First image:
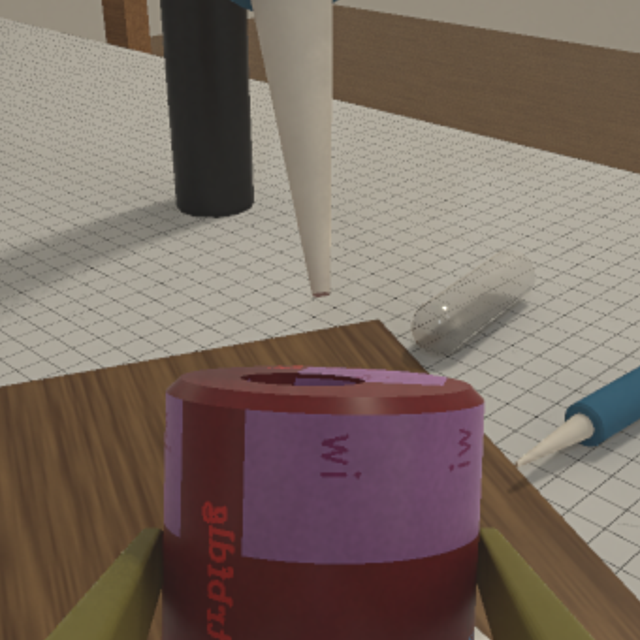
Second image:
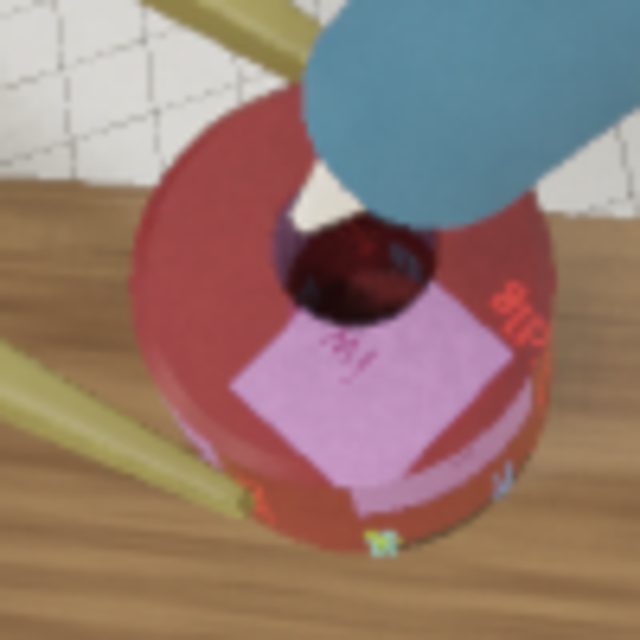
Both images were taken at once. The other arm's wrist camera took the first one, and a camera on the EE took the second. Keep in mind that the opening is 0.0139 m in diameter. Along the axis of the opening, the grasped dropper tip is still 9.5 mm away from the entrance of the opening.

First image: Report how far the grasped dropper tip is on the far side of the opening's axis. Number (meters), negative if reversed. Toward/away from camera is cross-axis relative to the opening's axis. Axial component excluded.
-0.0030
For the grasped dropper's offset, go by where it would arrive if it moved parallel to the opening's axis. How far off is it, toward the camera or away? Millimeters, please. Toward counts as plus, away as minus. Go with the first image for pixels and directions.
+3.0 mm
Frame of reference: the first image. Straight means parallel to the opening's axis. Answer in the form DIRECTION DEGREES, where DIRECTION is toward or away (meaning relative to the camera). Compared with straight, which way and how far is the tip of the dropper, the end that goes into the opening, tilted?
toward 15
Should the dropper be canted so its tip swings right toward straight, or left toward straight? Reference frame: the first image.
Left
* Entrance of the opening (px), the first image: (302, 379)
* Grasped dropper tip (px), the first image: (321, 294)
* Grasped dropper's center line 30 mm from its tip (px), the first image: (296, 38)
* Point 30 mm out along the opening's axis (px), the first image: (310, 105)
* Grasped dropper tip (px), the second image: (304, 217)
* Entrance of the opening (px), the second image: (355, 247)
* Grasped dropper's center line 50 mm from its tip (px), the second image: (474, 61)
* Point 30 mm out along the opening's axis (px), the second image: (332, 150)
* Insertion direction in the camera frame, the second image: [-0.09, 0.22, 0.97]
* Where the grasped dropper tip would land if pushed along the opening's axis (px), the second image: (313, 246)
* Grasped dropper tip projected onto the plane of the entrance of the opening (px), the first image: (318, 382)
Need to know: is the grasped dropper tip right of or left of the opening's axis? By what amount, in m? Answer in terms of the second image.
Left, 0.0035 m
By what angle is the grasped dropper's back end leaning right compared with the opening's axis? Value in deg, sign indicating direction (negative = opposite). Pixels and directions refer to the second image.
17
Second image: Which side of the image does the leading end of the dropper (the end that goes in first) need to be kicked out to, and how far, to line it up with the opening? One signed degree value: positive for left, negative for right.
-17°
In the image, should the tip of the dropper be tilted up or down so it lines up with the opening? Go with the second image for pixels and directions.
down
